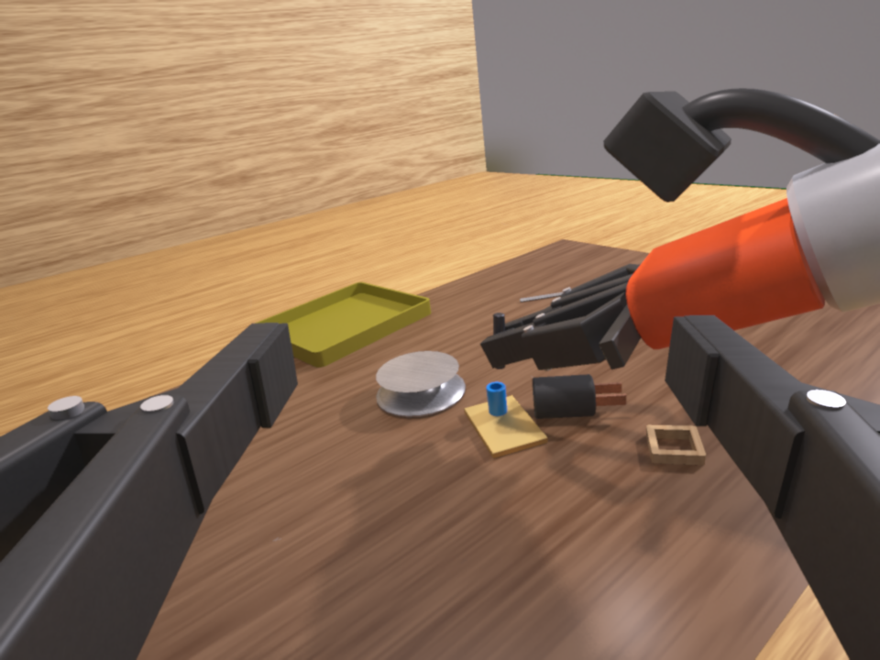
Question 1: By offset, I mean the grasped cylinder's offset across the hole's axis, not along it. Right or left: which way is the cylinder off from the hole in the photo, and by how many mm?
Right, 3 mm

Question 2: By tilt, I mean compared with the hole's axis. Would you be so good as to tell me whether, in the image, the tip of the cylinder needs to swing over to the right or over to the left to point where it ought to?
It needs to swing 4° over to the right.

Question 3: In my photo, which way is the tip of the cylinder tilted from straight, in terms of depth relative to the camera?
Toward the camera

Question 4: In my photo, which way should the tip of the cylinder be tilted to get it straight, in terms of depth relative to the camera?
Away from the camera

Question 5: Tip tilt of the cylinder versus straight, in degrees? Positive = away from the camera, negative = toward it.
-7°
